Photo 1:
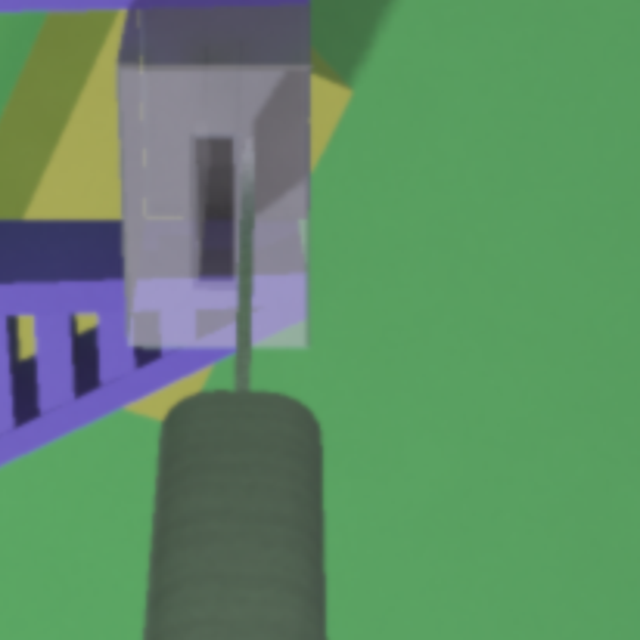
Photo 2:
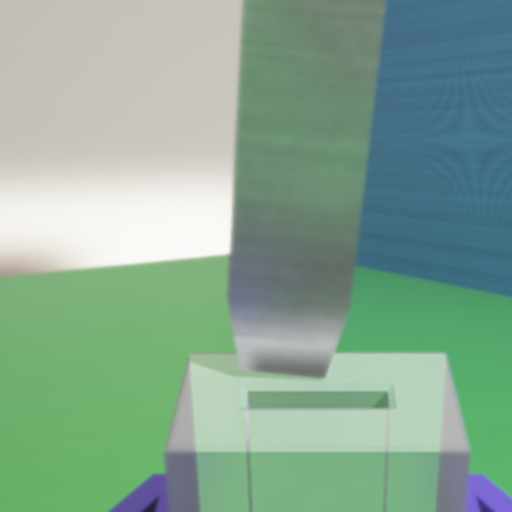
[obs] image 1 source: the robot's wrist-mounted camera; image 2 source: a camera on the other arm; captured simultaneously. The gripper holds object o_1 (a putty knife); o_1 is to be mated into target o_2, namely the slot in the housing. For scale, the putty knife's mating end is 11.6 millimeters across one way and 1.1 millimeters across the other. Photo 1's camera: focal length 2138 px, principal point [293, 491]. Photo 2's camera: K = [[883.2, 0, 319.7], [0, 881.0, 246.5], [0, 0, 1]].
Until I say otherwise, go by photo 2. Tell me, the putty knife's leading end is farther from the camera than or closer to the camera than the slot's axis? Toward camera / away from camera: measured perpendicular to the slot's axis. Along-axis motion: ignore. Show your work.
Photo 2: tip at [282, 372], slot at [317, 395]
Photo 1: tip at [248, 180], slot at [215, 213]
Let g be the gap along the axis, d the offset away from photo 2's camera, and s the offset to the right in photo 2
s ≈ -3.4 mm
In photo 2 it looks 2.2 mm out along the axis: 0.83 g + 0.56 d + 0.01 s = 2.2
In photo 1 it looks 2.6 mm across the axis (right is positive): 0.99 d + 0.11 s = 2.6
Solving: g = 0.7 mm, d = 3.0 mm
So: Farther

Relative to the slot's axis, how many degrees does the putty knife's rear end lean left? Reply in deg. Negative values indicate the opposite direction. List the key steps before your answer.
Tip at [282, 372]
30 mm back along its center line: [308, 72]
If it were straight, that would be at [276, 71]
The difference has a component of 31.7 px right
At about 11.79 px/mm, that's 31.7 / 11.79 = 2.7 mm
Its rear end leans asin(2.7 / 30) = 5° that way, so its tip points left
So: -5

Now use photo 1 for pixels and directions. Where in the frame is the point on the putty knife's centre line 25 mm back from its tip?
[243, 336]

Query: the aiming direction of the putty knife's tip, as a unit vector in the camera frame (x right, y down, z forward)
[0.00, -0.60, 0.80]

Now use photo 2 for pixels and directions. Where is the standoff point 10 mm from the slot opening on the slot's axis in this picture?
[317, 303]

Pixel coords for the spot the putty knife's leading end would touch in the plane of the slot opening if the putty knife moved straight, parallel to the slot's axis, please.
[282, 378]

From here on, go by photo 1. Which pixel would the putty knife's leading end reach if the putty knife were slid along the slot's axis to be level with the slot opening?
[248, 177]

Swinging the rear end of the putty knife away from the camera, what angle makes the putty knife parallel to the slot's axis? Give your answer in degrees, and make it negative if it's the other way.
-5

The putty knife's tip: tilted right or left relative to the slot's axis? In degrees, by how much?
1° left
